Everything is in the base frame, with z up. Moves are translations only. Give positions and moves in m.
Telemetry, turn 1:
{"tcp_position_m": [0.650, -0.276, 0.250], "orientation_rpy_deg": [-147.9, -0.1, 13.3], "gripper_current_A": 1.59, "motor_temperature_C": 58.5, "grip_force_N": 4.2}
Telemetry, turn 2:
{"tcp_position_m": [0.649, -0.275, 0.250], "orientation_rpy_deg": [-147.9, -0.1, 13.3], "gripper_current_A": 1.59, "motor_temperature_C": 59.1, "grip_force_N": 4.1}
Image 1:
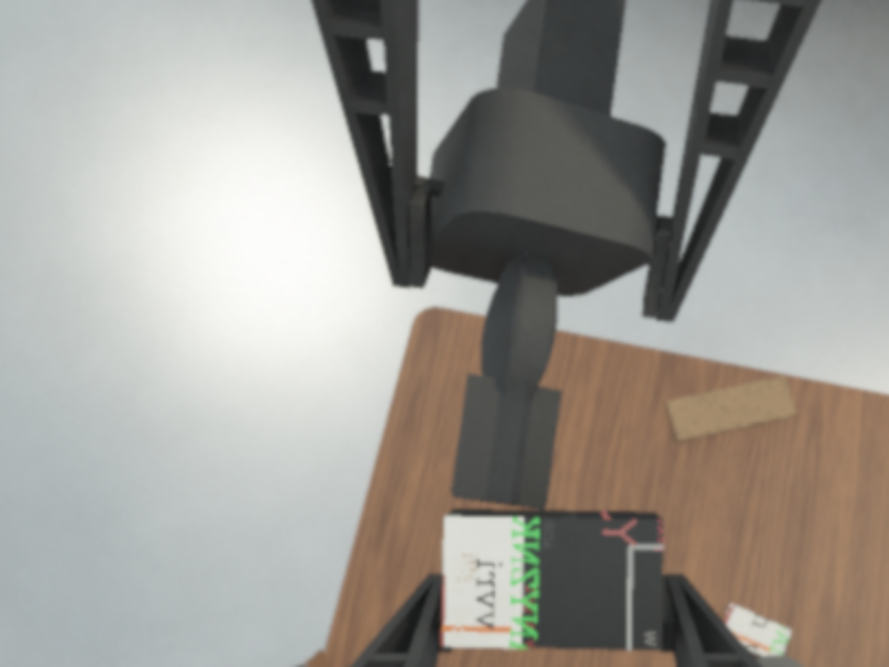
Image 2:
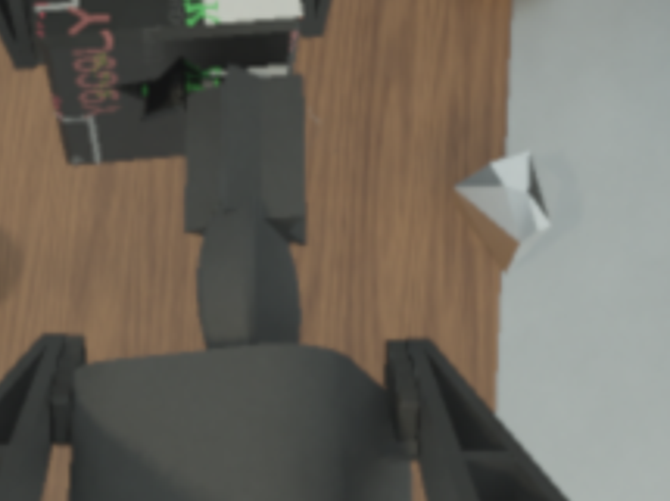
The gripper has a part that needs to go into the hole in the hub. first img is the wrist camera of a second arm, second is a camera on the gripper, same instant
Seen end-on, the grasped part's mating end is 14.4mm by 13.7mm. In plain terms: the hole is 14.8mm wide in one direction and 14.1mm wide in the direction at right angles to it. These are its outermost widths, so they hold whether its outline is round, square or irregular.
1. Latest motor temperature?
59.1 C

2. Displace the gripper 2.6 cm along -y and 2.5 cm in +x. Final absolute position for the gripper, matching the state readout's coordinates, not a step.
[0.674, -0.301, 0.250]
